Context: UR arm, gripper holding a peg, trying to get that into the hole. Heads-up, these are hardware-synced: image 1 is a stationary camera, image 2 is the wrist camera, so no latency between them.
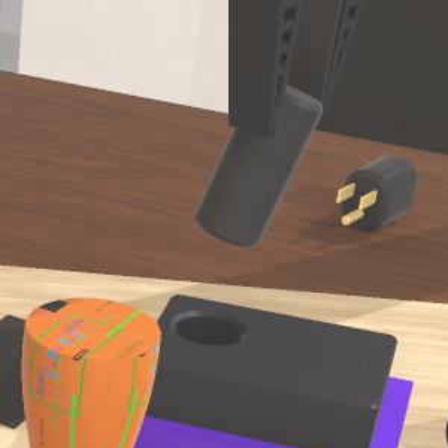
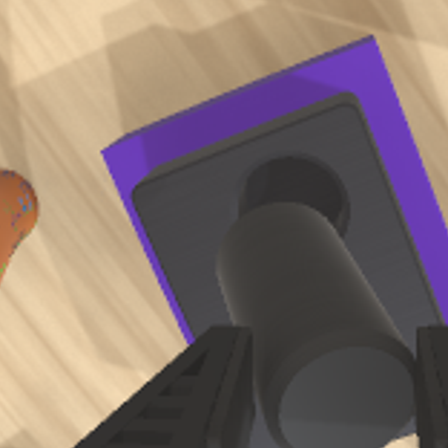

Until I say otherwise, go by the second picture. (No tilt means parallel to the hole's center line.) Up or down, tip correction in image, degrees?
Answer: Down 9°
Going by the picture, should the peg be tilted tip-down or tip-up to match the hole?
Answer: tip-down
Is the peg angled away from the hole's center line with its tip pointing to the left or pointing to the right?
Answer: Left
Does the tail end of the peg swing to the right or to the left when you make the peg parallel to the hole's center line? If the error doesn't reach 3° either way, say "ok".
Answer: Left
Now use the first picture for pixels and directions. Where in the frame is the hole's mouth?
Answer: (209, 327)
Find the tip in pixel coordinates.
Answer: (224, 234)
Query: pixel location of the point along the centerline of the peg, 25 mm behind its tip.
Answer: (254, 170)
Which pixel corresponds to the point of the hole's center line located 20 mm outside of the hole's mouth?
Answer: (216, 279)
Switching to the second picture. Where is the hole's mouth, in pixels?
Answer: (290, 210)
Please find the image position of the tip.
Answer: (277, 256)
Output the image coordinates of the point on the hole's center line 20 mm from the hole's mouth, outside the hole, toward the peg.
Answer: (284, 232)
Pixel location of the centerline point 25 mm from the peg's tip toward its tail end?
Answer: (304, 316)
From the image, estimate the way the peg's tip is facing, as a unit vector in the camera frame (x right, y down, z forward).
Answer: [-0.27, -0.38, 0.88]
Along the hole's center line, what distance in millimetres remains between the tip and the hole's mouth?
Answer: 38.1 mm
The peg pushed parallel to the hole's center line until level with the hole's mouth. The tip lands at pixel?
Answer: (289, 211)
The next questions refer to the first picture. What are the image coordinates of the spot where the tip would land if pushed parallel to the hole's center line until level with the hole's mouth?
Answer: (209, 327)
